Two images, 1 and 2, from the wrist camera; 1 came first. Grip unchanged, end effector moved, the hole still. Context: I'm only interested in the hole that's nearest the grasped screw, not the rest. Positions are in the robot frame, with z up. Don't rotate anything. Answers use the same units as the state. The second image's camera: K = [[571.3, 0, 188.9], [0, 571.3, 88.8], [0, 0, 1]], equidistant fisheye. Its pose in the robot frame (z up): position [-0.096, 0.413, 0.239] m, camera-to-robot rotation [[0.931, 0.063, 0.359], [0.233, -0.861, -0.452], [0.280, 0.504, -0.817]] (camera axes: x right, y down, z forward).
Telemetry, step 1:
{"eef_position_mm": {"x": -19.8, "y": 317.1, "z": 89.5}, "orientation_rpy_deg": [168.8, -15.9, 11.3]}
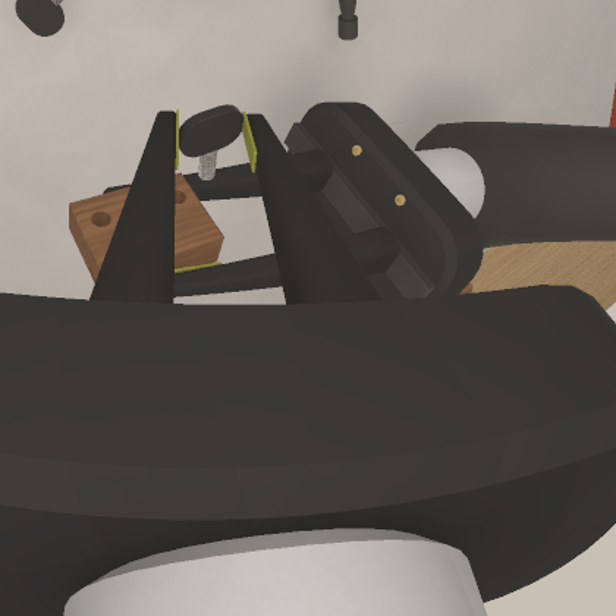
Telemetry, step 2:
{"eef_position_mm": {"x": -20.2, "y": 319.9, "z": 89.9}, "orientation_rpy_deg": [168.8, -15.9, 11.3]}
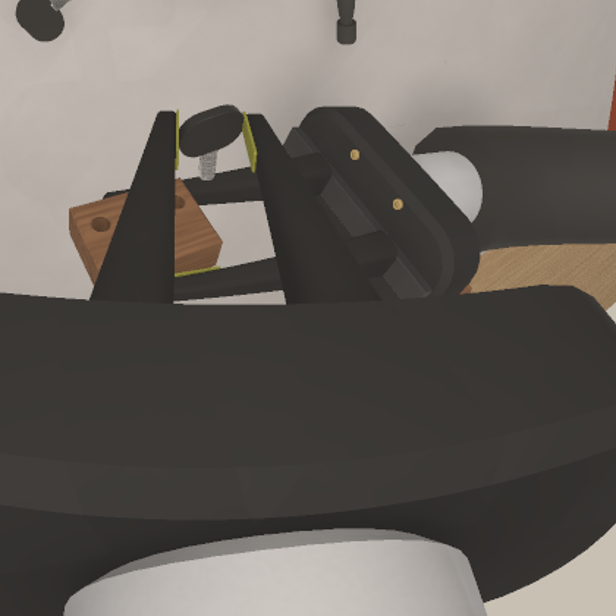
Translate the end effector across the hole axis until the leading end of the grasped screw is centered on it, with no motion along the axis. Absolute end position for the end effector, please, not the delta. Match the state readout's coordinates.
{"x": -29.5, "y": 318.6, "z": 89.4}
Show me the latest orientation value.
[168.8, -15.9, 11.3]
